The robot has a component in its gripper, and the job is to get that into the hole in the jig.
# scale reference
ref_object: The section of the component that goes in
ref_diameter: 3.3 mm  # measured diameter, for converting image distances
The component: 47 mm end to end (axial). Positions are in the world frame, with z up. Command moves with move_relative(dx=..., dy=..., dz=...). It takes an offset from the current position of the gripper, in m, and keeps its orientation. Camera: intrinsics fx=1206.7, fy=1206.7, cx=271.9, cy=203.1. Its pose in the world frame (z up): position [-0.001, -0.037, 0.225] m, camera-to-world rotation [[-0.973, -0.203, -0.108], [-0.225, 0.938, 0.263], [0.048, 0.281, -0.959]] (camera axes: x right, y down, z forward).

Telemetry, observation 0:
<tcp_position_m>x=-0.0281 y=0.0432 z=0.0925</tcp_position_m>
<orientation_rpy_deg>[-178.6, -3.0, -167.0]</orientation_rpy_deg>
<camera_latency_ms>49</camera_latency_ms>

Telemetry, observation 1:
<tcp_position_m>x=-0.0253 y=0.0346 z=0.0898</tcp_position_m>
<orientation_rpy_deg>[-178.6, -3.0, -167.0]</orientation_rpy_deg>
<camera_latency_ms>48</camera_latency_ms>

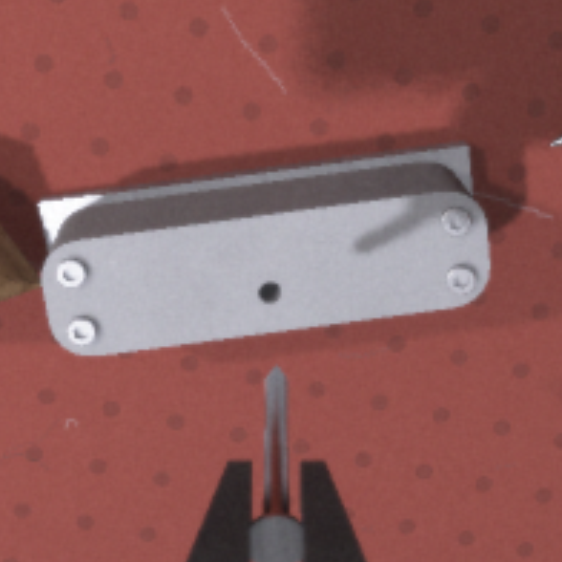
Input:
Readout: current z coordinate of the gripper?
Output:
0.0898 m
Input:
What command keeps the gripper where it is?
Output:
move_relative(dx=0.0000, dy=0.0000, dz=0.0000)
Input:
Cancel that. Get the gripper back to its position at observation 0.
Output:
move_relative(dx=-0.0028, dy=0.0086, dz=0.0027)
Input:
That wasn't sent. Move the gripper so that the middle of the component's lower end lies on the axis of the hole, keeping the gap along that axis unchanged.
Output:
move_relative(dx=-0.0005, dy=-0.0005, dz=0.0000)
